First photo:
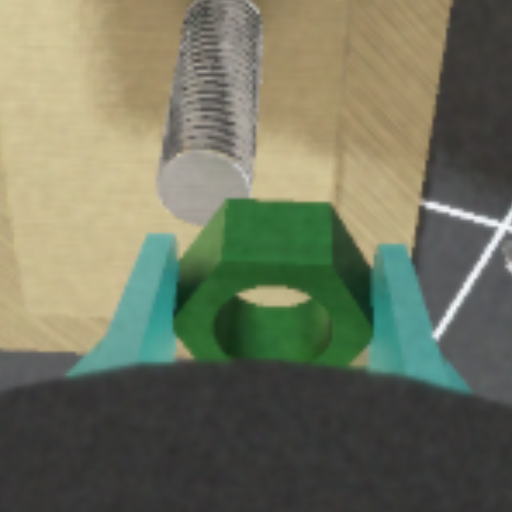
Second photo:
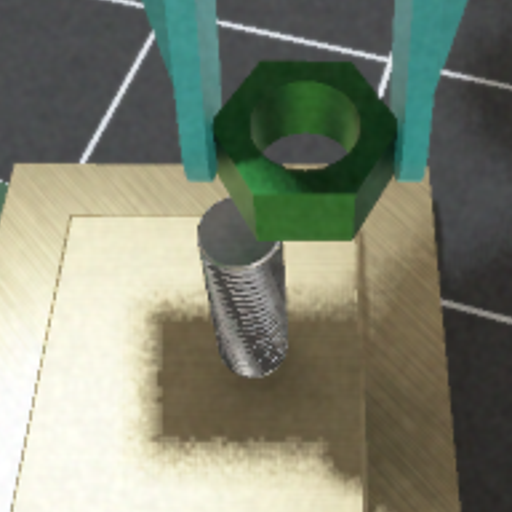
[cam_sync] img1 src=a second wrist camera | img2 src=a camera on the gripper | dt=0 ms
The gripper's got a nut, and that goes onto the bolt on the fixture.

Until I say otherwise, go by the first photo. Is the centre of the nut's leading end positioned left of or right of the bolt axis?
right

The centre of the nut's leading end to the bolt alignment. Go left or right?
left
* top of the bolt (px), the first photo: [203, 191]
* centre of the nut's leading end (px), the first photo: [275, 265]
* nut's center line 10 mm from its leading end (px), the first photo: [272, 329]
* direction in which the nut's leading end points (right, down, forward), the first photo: [0.02, -0.67, 0.74]
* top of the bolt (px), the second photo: [239, 230]
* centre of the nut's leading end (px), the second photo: [305, 174]
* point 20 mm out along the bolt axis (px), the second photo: [228, 143]
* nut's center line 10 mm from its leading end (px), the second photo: [305, 124]
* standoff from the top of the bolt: 13.0 mm
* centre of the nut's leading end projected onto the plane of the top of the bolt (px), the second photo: [306, 228]
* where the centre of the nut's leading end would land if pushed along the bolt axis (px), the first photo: [278, 192]

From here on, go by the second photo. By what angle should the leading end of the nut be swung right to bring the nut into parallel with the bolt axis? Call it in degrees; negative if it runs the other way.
0.1
